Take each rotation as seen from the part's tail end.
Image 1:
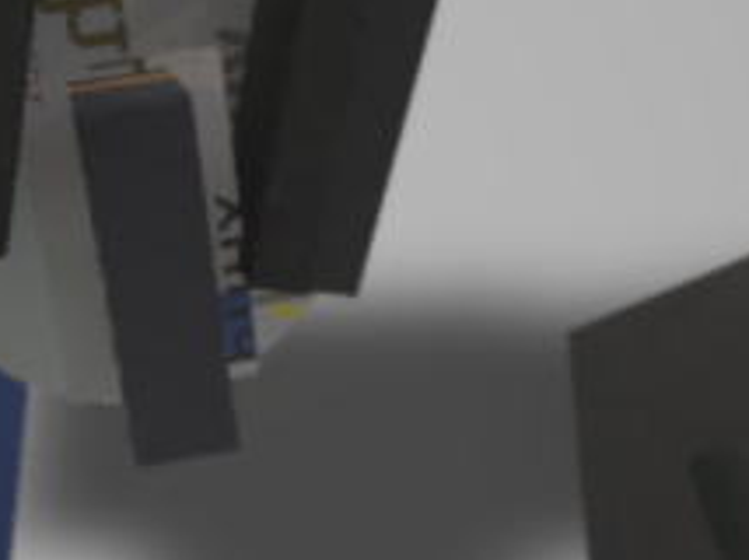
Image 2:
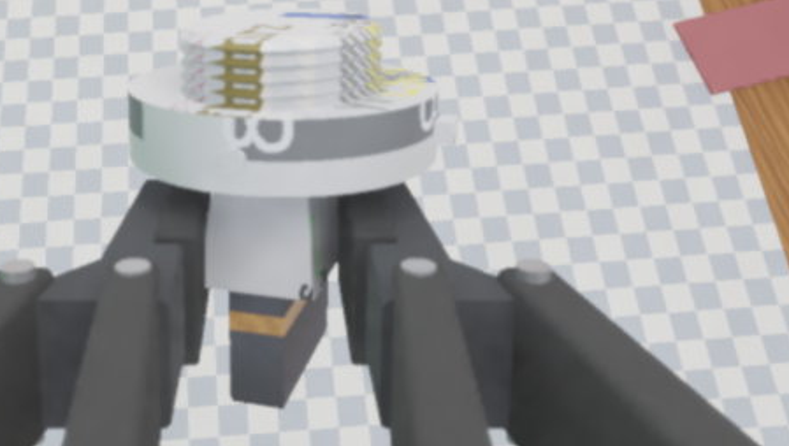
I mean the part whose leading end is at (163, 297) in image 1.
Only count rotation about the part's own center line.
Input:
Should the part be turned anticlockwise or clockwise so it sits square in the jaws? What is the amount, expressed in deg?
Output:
anticlockwise, 17°
